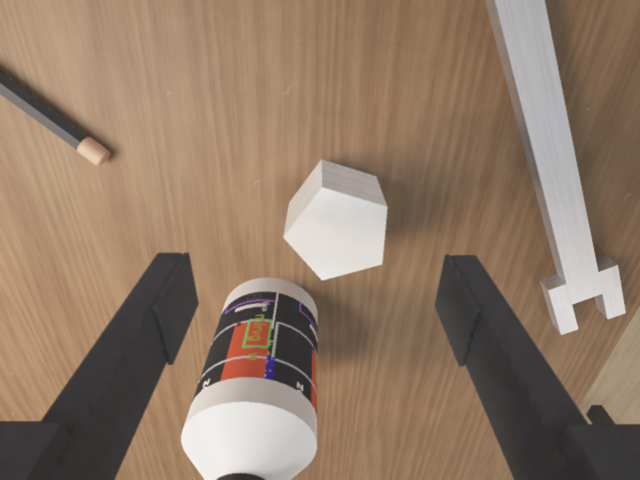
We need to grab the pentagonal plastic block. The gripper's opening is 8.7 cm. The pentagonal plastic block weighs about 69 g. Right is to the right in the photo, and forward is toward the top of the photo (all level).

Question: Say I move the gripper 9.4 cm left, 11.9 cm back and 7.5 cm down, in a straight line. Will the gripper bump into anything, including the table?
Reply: Yes
